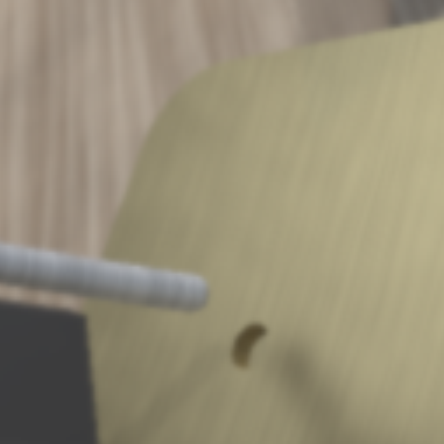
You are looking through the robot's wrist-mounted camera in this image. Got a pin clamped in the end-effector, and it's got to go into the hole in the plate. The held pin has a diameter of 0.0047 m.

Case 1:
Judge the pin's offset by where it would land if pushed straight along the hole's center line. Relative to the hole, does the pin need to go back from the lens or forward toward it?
Forward toward the lens, 1.8 mm.
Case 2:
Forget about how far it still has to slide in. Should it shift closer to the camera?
Yes
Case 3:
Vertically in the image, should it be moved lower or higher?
Lower
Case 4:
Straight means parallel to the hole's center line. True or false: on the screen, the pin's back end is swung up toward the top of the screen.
False
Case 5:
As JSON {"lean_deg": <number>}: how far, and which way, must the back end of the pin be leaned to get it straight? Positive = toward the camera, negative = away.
{"lean_deg": 3.4}
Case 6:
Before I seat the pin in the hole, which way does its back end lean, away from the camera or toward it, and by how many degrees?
Away from the camera, by 3.4 degrees.
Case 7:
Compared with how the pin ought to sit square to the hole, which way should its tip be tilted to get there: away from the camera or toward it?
Away from the camera
